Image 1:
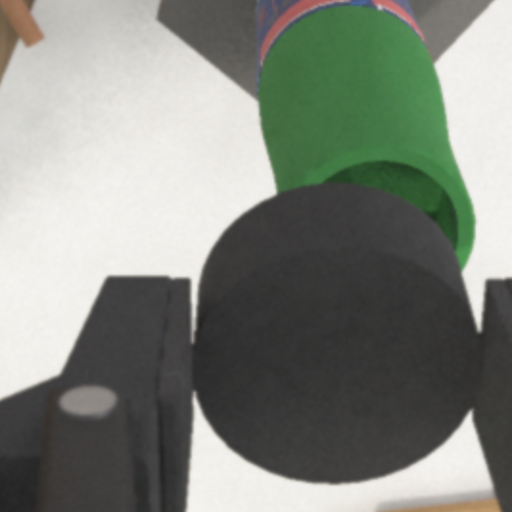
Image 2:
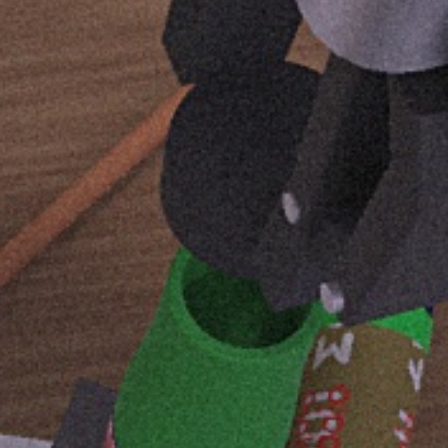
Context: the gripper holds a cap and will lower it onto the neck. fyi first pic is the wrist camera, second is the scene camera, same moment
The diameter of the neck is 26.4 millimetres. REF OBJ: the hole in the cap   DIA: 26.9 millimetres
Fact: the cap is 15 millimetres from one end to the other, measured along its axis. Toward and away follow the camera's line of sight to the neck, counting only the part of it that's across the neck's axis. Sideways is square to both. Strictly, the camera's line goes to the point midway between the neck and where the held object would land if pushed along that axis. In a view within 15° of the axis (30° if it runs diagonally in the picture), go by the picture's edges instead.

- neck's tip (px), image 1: (377, 236)
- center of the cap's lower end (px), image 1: (330, 300)
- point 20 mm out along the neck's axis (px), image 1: (392, 309)
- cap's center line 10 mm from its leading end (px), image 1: (334, 348)
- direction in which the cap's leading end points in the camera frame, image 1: [0.00, -0.53, 0.85]
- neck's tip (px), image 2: (247, 288)
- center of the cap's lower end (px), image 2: (258, 190)
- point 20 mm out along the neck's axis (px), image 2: (266, 234)
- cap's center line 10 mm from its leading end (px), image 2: (264, 162)
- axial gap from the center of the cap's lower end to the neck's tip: 20.4 mm
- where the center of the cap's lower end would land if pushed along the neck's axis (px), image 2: (239, 247)
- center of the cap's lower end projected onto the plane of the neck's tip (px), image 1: (321, 226)
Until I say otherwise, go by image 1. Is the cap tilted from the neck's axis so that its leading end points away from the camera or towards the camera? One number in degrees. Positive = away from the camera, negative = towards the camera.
-3
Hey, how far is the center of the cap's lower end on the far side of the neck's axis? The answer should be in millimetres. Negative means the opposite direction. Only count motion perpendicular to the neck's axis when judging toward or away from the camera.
-2.7
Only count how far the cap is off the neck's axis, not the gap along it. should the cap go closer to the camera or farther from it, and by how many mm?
farther from the camera, 2.7 mm
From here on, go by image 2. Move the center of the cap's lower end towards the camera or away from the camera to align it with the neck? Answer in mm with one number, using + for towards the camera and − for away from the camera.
6.7
